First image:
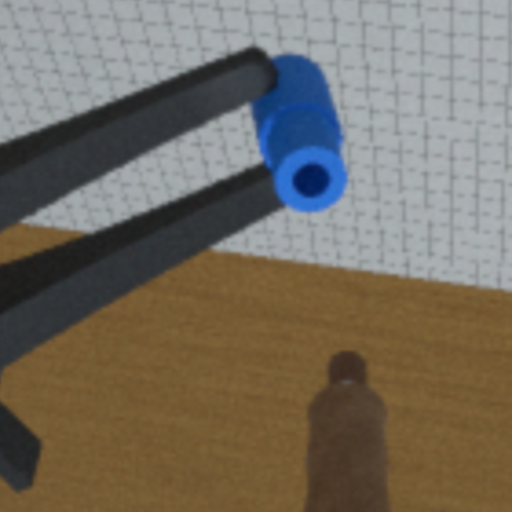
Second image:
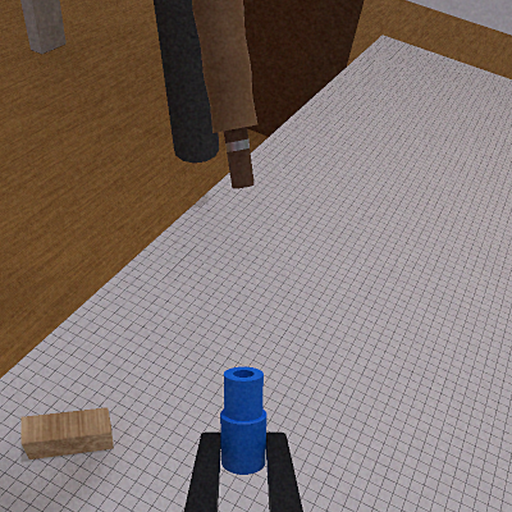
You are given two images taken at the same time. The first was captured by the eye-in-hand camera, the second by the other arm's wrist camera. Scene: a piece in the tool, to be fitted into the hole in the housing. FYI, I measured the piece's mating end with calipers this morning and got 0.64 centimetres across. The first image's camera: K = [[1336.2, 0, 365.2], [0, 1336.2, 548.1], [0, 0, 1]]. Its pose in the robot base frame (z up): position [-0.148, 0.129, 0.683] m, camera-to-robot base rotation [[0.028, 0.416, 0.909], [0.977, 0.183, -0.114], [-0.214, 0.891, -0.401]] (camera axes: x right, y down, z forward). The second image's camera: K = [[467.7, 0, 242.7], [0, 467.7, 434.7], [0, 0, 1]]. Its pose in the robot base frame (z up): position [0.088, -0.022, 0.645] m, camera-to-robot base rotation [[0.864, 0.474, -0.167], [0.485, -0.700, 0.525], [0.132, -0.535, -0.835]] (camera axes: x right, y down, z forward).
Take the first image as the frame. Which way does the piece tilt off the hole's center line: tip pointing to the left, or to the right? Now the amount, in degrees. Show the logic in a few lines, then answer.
Tip at (347, 367)
30 mm back along its center line: (347, 479)
If it were straight, that would be at (378, 493)
The difference has a component of 26.8 px to the left
At about 6.99 px/mm, that's 26.8 / 6.99 = 3.8 mm
Its rear end leans asin(3.8 / 30) = 7° that way, so its tip points to the right
Answer: 7° right
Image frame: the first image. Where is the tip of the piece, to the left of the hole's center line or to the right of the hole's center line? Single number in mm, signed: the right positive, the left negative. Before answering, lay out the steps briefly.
Tip at (347, 367), hole at (311, 180)
Gap along the axis ≈ 56.7 mm
Pushed straight in, it lands at (301, 185)
Its miss has a component of 10.7 px to the left
Scale that way ≈ 5.3 px/mm
Offset = 10.7 / 5.3 = 2.0 mm
Answer: -2.0
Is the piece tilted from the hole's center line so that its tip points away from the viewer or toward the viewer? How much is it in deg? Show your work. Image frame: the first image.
Tip at (347, 367)
30 mm back along its center line: (347, 479)
If it were straight, that would be at (378, 493)
The difference has a component of 19.1 px toward the viewer
At about 5.09 px/mm, that's 19.1 / 5.09 = 3.8 mm
Its rear end leans asin(3.8 / 30) = 7° that way, so its tip points away from the viewer
Answer: 7° away
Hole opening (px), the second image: (243, 373)
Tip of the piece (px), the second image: (243, 186)
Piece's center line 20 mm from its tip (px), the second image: (231, 100)
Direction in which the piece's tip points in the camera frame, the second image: [0.16, 0.82, 0.54]
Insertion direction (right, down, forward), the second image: [0.00, 0.88, 0.48]
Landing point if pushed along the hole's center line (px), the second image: (243, 375)
